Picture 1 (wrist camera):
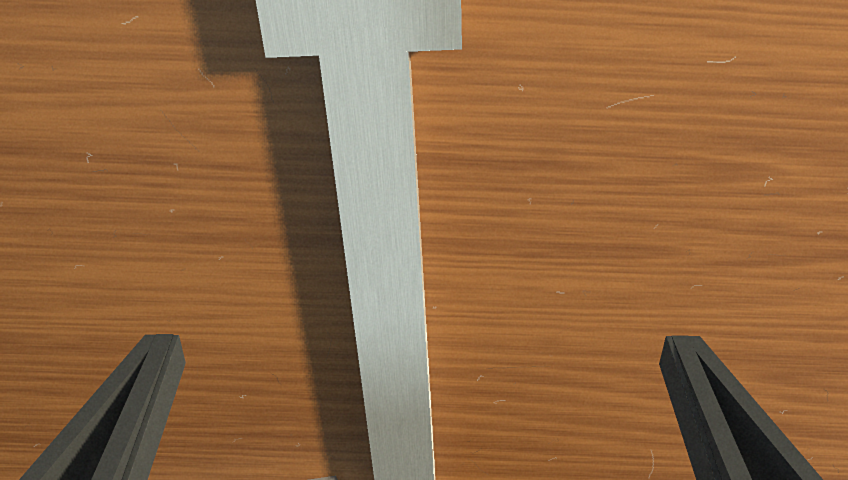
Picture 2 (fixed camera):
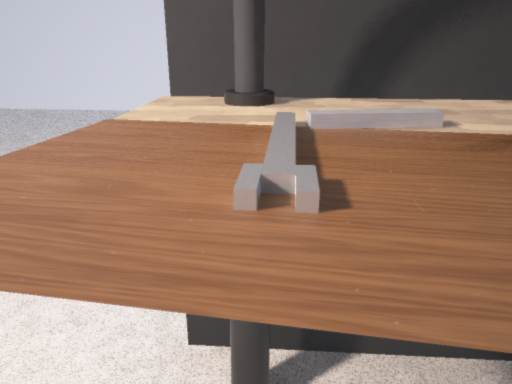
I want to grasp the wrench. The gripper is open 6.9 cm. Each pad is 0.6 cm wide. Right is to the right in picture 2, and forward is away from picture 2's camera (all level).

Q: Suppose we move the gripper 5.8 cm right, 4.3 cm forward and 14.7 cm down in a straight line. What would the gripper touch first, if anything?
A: The wrench
